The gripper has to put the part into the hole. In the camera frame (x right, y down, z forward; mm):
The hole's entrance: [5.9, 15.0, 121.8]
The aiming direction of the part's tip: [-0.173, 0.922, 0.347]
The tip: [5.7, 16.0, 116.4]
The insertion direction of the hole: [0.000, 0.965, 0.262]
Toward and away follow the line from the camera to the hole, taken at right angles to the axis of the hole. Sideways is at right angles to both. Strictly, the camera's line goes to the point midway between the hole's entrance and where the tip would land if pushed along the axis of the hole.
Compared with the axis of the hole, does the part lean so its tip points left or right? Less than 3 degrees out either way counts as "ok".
left
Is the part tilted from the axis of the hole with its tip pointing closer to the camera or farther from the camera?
farther
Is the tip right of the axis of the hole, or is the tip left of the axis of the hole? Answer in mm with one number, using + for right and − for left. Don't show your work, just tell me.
0
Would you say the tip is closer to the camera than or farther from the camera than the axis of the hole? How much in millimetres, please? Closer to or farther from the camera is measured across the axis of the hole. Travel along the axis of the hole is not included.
5 mm closer
